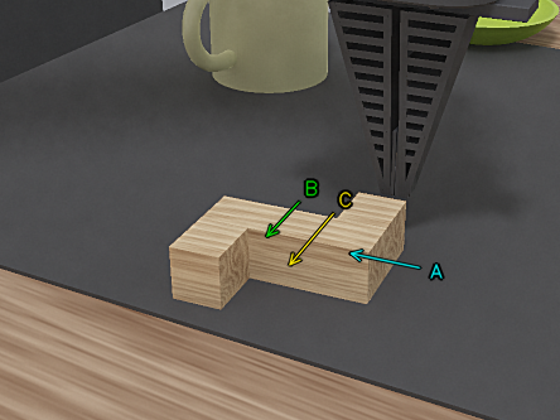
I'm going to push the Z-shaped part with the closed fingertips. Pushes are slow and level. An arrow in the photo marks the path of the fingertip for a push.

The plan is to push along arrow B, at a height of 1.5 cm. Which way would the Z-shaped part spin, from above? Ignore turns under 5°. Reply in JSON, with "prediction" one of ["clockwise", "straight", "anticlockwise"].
{"prediction": "anticlockwise"}
